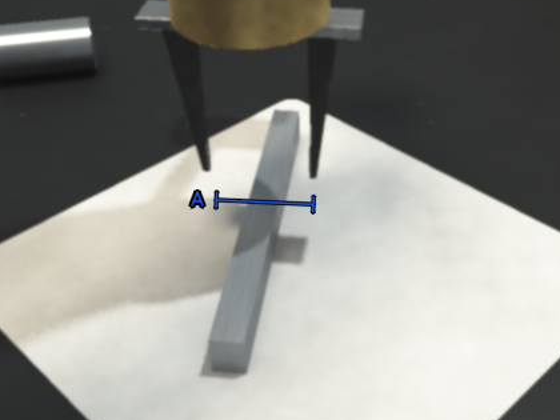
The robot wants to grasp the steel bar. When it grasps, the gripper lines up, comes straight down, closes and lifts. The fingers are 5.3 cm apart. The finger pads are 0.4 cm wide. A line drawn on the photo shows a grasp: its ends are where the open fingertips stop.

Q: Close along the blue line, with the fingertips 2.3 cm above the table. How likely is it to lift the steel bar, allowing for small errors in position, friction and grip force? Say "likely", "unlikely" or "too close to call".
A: unlikely
